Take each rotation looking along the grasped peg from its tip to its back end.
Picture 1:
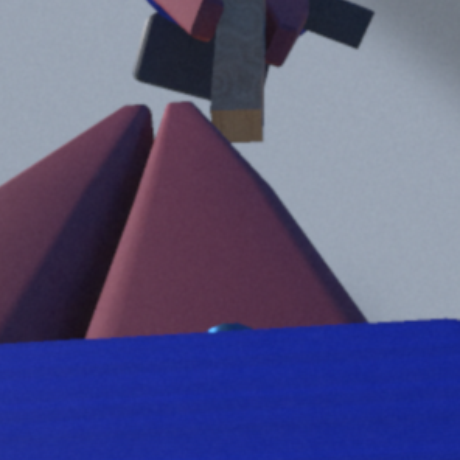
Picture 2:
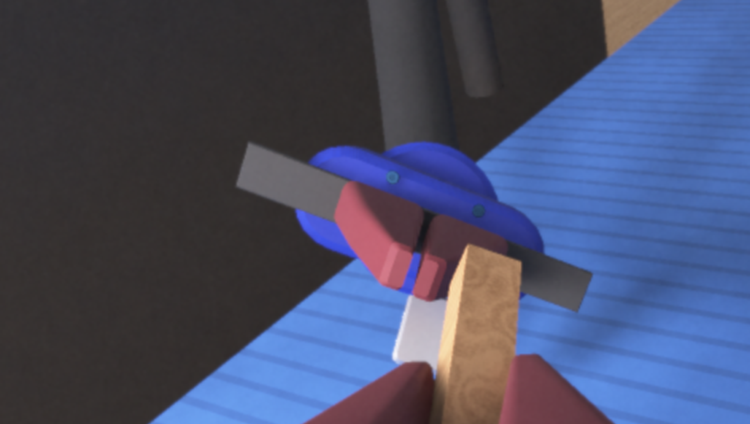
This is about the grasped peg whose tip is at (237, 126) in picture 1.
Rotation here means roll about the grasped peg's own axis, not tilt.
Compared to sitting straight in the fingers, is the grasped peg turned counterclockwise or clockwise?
counterclockwise
